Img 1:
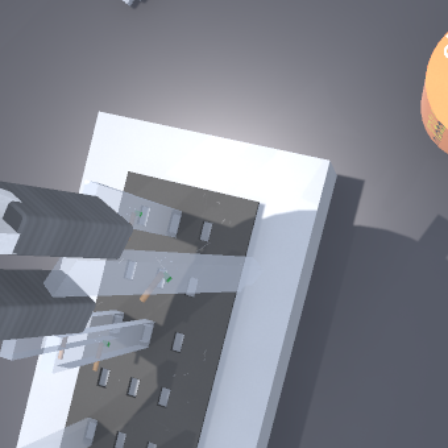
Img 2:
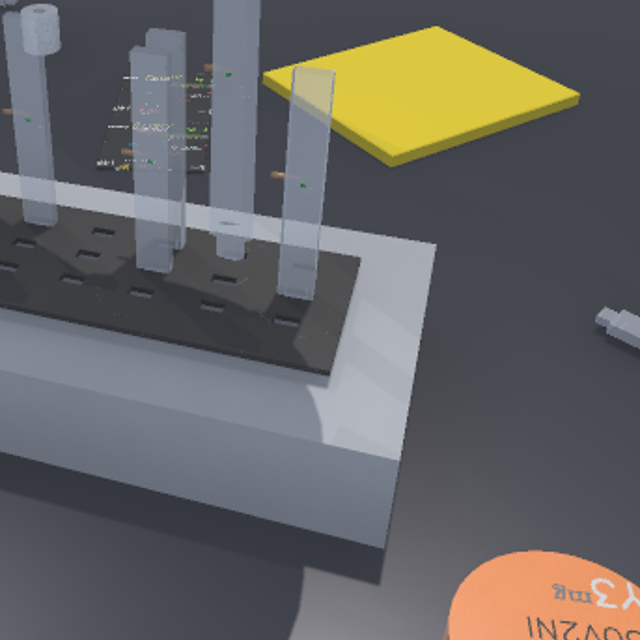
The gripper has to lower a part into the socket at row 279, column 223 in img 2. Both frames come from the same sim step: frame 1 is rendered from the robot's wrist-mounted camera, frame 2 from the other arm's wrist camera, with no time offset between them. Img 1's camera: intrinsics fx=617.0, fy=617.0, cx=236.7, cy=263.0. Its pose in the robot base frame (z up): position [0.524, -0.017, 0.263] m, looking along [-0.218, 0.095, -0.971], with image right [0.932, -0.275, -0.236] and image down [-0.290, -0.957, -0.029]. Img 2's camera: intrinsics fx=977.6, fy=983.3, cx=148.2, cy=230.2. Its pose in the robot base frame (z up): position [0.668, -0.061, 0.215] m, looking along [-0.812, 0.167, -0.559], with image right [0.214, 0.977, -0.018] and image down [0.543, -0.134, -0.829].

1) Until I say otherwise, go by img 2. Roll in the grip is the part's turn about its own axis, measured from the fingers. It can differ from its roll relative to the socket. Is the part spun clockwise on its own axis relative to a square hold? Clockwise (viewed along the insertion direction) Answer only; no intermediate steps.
yes
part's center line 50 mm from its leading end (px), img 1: (145, 273)
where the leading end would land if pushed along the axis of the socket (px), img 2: (225, 386)
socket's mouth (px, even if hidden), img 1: (160, 278)
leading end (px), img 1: (255, 274)
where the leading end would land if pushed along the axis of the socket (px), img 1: (278, 275)
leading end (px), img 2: (230, 257)
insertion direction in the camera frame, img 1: [0.24, 0.03, 0.97]
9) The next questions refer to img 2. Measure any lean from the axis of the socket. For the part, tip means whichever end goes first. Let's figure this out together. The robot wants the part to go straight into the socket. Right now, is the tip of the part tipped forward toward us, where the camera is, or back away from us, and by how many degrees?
Forward toward us, 19.2 degrees.
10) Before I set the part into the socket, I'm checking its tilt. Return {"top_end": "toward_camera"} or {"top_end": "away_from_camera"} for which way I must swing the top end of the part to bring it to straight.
{"top_end": "toward_camera"}
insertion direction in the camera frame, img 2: [0.02, 0.83, 0.56]
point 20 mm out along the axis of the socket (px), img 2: (225, 224)
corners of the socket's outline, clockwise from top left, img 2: (213, 274), (236, 278), (233, 285), (210, 281)
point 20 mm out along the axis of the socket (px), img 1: (140, 278)
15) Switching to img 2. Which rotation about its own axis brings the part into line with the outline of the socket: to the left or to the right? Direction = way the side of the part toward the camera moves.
right
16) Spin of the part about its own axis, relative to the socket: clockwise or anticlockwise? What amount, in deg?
clockwise, 29.5°
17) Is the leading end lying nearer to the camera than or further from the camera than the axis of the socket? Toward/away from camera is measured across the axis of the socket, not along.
nearer
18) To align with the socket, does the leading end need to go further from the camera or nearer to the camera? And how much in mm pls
further, 46.1 mm
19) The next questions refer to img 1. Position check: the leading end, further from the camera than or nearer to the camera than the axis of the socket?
nearer
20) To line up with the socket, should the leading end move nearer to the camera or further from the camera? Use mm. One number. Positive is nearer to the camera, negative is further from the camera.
-46.1
